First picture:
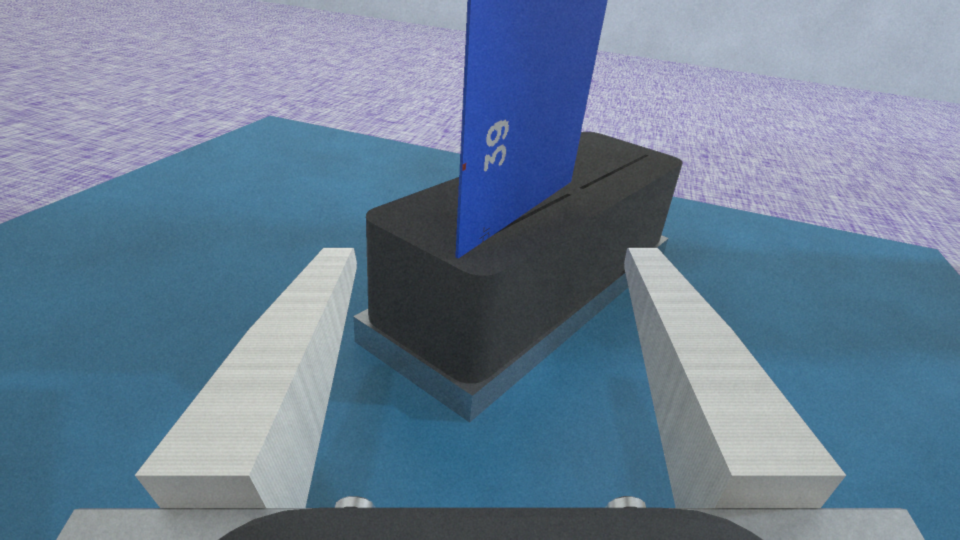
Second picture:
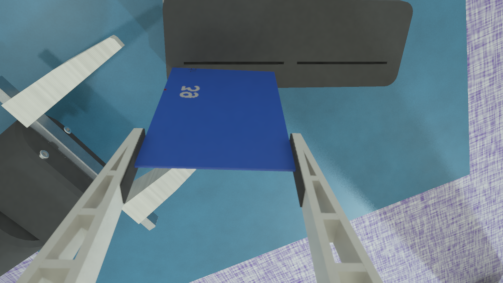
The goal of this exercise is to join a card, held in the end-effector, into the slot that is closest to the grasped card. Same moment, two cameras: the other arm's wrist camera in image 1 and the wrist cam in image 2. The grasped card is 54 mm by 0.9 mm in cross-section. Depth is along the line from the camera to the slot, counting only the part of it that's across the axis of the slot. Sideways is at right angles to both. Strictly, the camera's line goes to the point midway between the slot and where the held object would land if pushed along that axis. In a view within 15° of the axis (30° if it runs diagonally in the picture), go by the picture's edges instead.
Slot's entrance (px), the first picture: (523, 217)
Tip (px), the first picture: (519, 216)
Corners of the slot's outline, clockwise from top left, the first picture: (463, 245), (566, 194), (570, 195), (468, 247)
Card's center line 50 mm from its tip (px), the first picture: (543, 39)
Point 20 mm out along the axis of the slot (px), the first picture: (531, 155)
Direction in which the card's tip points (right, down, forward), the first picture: [-0.08, 0.75, 0.65]
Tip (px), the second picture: (223, 70)
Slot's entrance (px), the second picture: (235, 63)
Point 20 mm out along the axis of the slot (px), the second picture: (240, 74)
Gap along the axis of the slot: 3.8 mm
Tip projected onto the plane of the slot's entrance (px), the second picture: (222, 68)
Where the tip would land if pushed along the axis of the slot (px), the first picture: (517, 227)
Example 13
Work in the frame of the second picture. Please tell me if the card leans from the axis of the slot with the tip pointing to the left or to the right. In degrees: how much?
Right, 9 degrees
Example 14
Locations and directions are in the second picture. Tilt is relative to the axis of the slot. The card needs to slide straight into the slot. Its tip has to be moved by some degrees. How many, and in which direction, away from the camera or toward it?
2 degrees, away from the camera.
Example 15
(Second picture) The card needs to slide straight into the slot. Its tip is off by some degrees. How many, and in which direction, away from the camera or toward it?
2 degrees, toward the camera.
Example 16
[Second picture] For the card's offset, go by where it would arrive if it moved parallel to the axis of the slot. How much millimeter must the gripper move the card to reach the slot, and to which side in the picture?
7.1 mm to the right
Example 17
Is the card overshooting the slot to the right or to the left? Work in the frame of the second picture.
left
